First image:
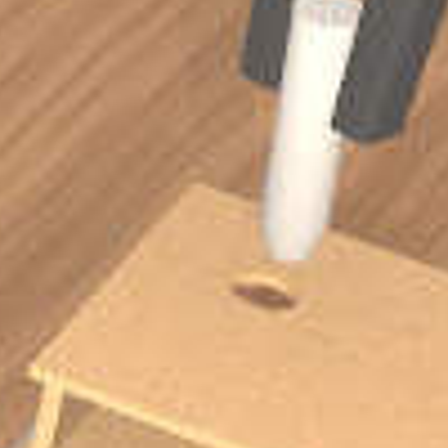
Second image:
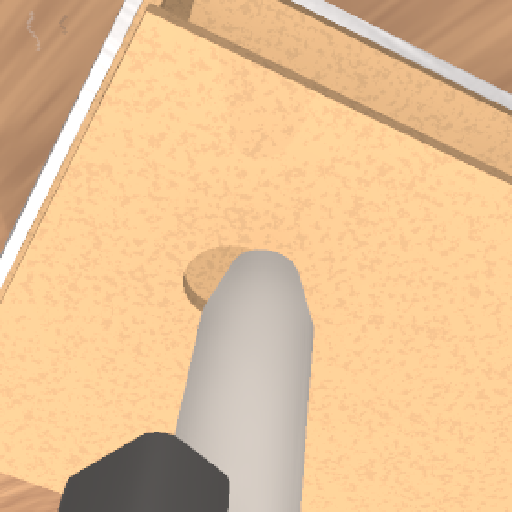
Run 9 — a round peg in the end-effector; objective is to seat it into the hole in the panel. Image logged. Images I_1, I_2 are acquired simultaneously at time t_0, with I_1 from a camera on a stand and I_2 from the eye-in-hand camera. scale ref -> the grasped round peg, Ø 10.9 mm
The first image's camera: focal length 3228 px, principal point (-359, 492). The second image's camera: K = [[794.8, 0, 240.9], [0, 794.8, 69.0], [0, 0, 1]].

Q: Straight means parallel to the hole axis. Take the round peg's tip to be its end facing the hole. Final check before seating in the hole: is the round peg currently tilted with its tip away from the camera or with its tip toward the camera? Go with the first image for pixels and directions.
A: It is tilted with its tip 6° away from the camera.
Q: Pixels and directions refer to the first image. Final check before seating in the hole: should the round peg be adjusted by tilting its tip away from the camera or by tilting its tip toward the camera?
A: It should be adjusted by tilting its tip 6° toward the camera.
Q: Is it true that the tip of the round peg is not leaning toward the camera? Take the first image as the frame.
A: Yes
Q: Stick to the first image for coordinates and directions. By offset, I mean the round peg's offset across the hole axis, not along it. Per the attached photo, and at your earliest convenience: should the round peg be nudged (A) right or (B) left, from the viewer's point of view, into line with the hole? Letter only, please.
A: B
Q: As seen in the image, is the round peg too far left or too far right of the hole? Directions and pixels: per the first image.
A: Too far right
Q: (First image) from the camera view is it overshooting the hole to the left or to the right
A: to the right
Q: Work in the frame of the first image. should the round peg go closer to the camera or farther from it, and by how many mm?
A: closer to the camera, 6.6 mm
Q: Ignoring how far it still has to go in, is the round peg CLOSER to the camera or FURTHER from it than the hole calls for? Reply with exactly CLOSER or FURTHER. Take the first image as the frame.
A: FURTHER
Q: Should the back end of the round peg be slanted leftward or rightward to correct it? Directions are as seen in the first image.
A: It should be slanted rightward.
